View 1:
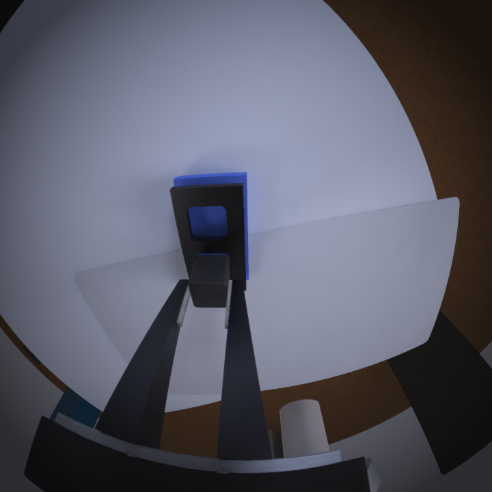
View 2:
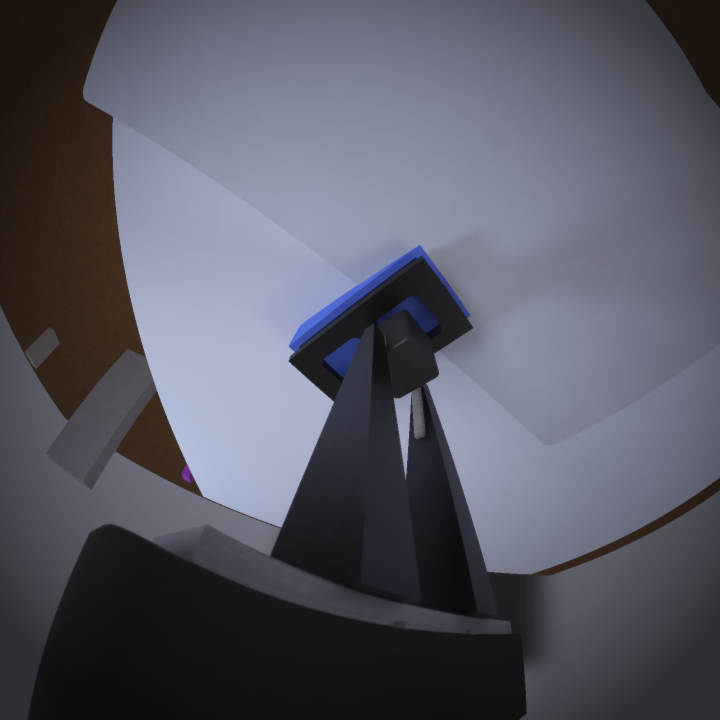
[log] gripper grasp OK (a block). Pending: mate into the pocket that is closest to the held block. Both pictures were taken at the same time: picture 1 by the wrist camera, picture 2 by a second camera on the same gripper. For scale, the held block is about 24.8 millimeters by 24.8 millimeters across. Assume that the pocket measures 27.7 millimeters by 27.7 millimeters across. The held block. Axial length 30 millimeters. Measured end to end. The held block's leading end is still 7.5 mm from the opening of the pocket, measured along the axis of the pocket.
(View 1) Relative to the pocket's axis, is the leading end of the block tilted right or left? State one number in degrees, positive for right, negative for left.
-1
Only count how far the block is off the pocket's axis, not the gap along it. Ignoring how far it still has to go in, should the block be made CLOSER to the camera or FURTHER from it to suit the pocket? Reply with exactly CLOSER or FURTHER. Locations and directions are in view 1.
FURTHER
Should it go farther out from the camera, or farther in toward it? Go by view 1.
Farther out from the camera, 6.4 mm.
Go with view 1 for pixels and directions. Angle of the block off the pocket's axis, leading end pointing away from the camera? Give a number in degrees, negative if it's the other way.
+1
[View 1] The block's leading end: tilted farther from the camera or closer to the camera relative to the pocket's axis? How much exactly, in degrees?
Farther, 1°
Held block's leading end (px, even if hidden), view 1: (213, 267)
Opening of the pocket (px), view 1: (213, 267)
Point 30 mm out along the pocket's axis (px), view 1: (208, 295)
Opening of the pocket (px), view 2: (409, 326)
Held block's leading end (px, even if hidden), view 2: (399, 337)
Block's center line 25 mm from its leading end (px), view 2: (402, 365)
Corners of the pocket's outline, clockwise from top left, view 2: (372, 323), (415, 292), (444, 330), (403, 357)
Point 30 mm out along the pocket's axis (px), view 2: (416, 357)
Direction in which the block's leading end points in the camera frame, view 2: [0.04, -0.55, 0.83]
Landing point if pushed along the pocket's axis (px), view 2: (398, 330)
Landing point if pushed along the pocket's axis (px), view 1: (214, 261)
